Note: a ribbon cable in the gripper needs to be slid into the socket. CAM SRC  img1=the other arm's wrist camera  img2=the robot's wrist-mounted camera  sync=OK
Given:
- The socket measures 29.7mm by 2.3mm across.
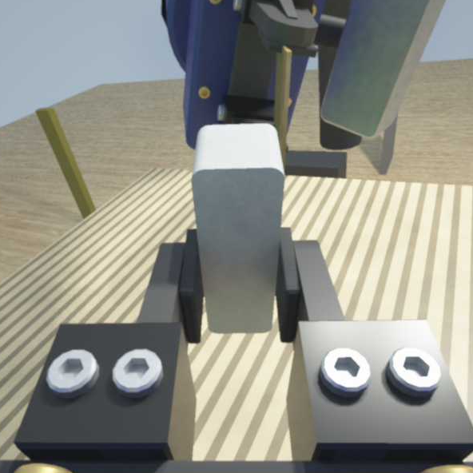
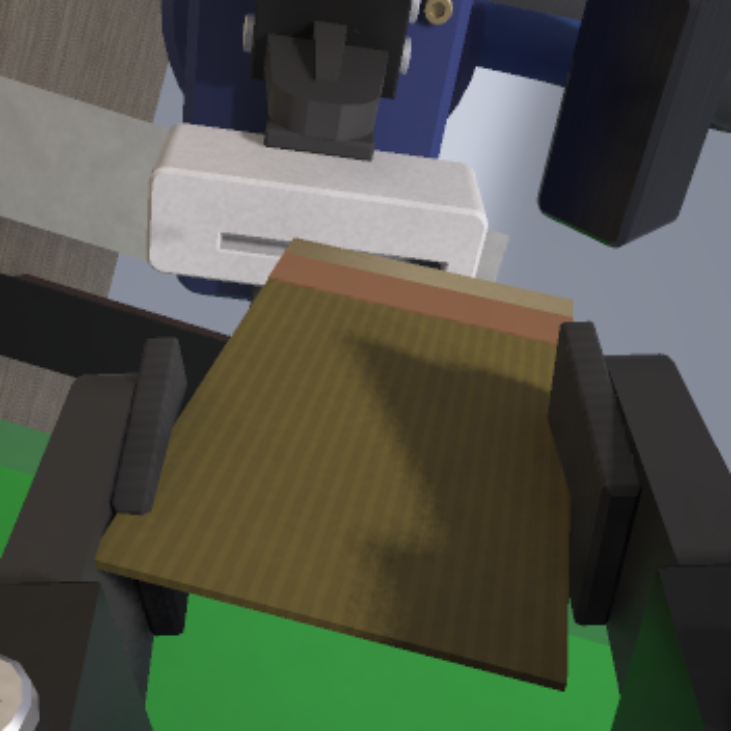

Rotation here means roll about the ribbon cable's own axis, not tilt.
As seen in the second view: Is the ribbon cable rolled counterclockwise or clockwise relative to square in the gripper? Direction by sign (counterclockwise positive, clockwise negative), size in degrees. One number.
-11
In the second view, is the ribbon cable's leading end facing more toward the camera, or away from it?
Away
